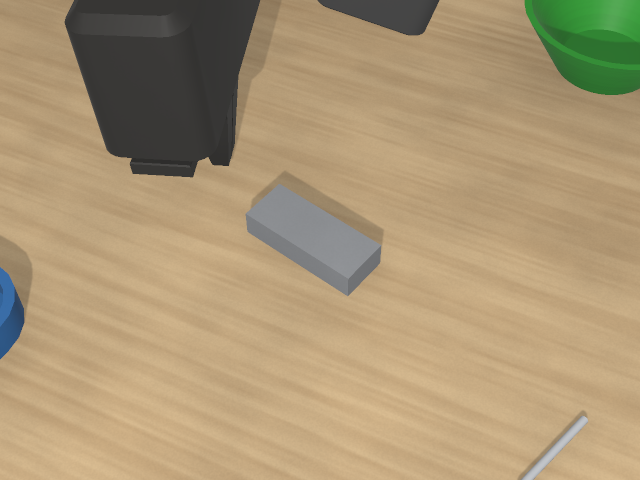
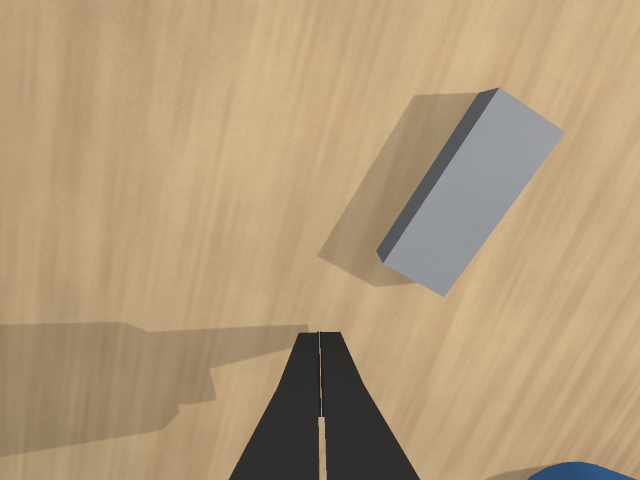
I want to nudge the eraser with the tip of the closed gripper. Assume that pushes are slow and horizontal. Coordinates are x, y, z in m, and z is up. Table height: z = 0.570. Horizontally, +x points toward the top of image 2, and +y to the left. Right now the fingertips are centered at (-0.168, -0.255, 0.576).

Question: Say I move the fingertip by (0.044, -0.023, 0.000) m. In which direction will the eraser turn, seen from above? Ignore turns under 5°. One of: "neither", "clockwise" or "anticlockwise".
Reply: clockwise

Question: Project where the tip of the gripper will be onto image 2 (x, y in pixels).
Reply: (400, 205)

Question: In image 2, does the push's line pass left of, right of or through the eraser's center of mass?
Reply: Left of it

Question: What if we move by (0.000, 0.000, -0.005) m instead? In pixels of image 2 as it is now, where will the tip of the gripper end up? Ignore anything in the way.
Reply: (319, 332)

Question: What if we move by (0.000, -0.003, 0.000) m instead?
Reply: (328, 340)
